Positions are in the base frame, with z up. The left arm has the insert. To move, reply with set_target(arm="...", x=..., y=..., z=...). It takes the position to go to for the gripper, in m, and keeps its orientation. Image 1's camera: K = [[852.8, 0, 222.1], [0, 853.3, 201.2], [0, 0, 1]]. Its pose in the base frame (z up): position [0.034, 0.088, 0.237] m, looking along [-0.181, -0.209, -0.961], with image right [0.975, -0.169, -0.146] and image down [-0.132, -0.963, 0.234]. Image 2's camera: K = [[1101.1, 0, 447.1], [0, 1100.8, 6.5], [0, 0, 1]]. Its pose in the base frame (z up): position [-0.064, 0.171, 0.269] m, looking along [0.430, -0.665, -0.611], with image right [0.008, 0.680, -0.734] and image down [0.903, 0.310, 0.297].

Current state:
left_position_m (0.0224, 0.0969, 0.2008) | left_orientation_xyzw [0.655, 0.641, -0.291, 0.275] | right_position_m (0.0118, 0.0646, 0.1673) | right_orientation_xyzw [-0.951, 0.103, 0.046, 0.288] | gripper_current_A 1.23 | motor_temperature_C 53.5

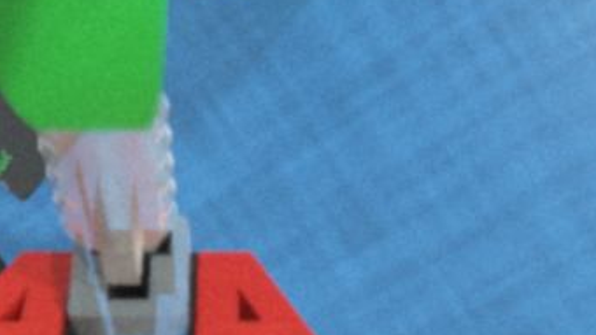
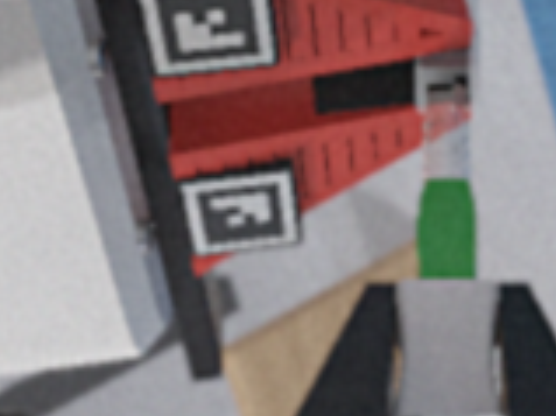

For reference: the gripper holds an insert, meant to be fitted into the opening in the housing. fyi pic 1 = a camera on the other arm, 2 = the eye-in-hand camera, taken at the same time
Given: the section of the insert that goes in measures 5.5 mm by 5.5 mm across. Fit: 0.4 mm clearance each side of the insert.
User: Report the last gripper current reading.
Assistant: 1.23 A
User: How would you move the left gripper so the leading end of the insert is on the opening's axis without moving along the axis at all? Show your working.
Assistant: Now at (0.0224, 0.0969, 0.2008)
Move by (0.0001, 0.0001, -0.0002)
x: 0.0224 + 0.0001 = 0.0225
y: 0.0969 + 0.0001 = 0.0970
z: 0.2008 - 0.0002 = 0.2006
Answer: set_target(arm="left", x=0.0225, y=0.0970, z=0.2006)
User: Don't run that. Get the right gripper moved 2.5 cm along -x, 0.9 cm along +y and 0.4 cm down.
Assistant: set_target(arm="right", x=-0.0132, y=0.0736, z=0.1633)
